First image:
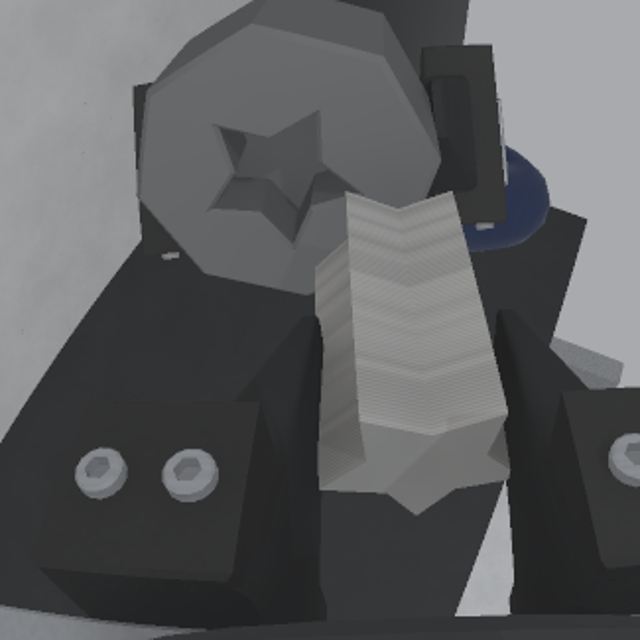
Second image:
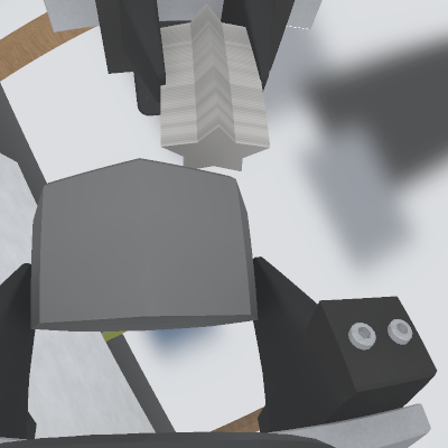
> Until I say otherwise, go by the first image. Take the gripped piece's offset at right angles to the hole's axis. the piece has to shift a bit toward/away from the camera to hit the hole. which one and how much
toward, 3.3 mm

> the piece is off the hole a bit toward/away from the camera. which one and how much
away, 3.3 mm

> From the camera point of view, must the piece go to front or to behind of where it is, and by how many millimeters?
To front, 3.3 mm

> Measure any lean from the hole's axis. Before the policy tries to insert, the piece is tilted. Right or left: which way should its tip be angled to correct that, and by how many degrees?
Right, 4 degrees

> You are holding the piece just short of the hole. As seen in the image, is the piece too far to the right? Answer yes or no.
Yes

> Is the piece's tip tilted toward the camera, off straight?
Yes.

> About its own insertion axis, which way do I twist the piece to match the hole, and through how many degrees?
Counterclockwise, through 8 degrees.
